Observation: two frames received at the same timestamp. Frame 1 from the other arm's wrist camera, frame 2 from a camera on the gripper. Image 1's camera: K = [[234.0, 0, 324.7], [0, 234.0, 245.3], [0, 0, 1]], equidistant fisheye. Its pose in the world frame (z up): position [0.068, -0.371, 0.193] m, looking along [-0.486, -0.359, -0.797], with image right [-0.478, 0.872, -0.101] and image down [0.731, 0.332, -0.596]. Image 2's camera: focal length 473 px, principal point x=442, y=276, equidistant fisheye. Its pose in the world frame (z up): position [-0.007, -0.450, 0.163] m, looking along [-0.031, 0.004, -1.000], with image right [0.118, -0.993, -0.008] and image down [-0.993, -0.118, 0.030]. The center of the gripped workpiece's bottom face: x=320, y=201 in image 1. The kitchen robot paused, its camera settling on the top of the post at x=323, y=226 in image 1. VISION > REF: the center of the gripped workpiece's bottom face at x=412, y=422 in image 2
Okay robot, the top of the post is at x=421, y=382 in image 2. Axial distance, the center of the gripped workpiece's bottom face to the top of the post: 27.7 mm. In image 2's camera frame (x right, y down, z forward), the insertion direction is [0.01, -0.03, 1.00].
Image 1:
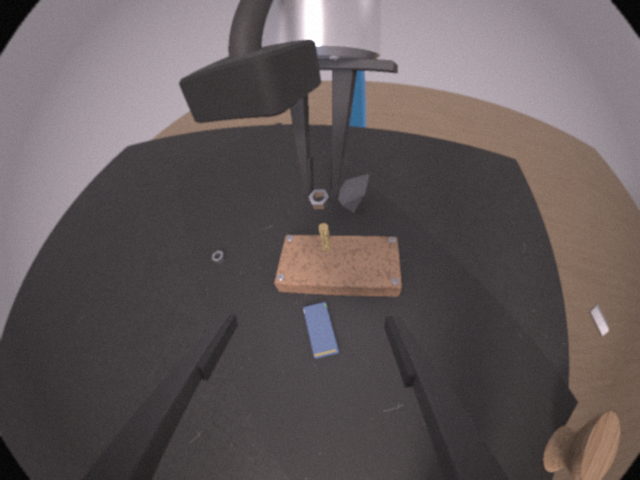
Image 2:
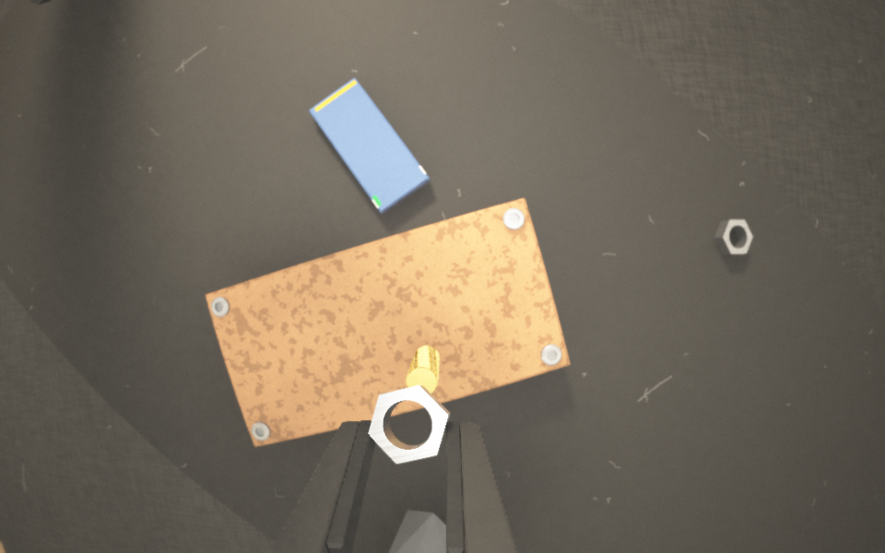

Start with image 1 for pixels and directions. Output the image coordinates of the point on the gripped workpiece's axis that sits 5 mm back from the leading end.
x=318, y=197
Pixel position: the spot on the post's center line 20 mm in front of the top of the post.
x=320, y=209
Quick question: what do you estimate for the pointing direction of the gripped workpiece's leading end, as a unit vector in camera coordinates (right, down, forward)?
[0.14, 0.35, 0.93]
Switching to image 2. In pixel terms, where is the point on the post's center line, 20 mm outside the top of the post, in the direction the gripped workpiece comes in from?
x=416, y=406
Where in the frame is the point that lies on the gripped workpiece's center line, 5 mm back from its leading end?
x=409, y=424
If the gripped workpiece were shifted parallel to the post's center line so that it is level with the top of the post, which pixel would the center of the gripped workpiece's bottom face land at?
x=420, y=385
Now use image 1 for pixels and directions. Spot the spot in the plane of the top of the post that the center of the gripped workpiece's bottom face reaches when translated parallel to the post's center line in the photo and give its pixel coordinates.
x=323, y=226
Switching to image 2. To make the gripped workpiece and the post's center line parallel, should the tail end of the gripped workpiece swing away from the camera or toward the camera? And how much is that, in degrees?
Away, 14°
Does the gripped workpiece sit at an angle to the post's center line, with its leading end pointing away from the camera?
Yes
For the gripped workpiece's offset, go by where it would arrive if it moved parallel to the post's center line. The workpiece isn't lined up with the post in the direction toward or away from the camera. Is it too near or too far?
Too far
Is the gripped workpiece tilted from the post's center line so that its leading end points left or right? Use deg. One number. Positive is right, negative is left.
7
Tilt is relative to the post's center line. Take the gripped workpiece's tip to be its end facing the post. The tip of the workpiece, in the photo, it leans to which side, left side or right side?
right
